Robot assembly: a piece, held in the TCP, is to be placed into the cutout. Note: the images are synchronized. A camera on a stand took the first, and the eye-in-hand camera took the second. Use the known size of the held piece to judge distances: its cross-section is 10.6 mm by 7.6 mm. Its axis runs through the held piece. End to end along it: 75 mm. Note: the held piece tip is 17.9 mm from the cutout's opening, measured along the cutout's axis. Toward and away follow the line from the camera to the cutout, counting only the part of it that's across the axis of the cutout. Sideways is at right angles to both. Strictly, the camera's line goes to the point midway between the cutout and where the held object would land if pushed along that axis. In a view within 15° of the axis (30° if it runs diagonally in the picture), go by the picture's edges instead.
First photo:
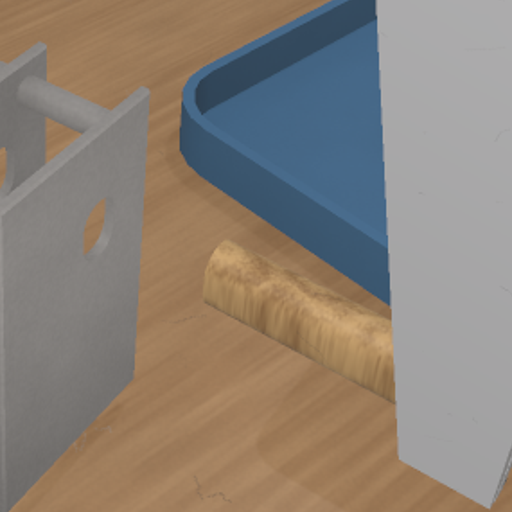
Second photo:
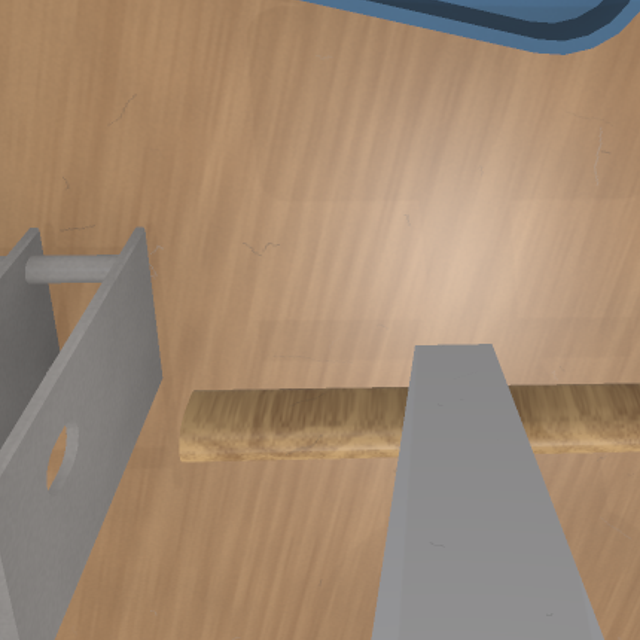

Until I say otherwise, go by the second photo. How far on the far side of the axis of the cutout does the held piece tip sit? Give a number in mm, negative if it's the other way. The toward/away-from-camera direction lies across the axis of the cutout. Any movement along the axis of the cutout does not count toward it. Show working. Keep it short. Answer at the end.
The second photo: tip at (189, 425), cutout at (63, 456)
The first photo: tip at (217, 271), cutout at (98, 229)
Let g be the gap along the axis, d the offset away from the second photo's camera, and s the offset downward in the second photo
s ≈ -3.7 mm
In the second photo it looks 16.0 mm out along the axis: 0.94 g + 0.35 d = 16.0
In the first photo it looks -2.4 mm across the axis (down is positive): 1.0 d + 0.04 s = -2.4
Solving: g = 17.9 mm, d = -2.3 mm
Final answer: -2.3
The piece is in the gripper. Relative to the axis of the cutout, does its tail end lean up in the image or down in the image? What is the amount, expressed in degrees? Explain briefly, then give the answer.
Tip at (189, 425)
50 mm back along its center line: (527, 418)
If it were straight, that would be at (528, 416)
The difference has a component of 2.1 px down in the image
At about 7.21 px/mm, that's 2.1 / 7.21 = 0.3 mm
Its tail end leans asin(0.3 / 50) = 0° that way
Final answer: 0 degrees
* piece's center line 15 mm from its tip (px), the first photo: (311, 320)
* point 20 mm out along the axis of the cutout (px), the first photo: (215, 289)
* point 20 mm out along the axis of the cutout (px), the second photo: (204, 452)
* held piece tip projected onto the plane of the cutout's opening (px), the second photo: (62, 428)
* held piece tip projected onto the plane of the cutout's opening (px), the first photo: (114, 219)
